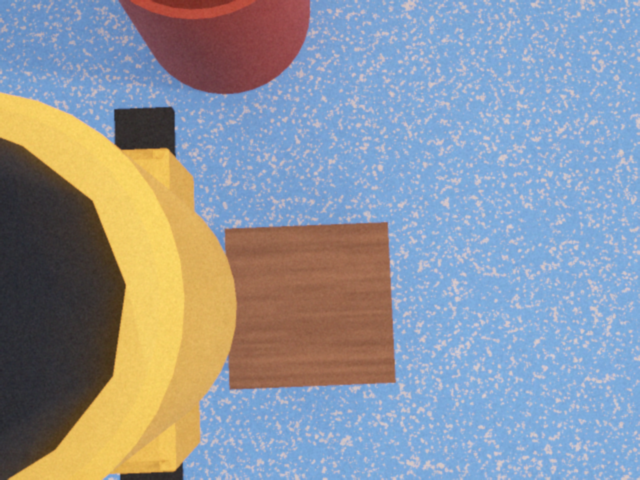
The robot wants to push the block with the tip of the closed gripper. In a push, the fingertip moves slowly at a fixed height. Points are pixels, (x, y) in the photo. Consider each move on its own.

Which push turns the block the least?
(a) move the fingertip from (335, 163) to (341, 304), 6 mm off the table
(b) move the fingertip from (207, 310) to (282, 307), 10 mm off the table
(b)
